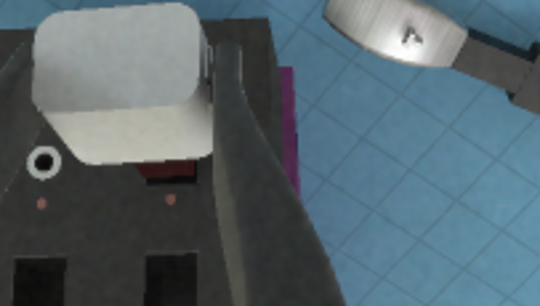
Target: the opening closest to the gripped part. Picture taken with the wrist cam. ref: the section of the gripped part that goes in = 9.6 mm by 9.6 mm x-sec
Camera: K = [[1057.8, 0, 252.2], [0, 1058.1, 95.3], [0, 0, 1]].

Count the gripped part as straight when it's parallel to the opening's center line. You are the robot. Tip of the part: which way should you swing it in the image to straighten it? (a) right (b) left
b
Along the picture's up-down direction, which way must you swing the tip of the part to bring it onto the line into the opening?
Upward
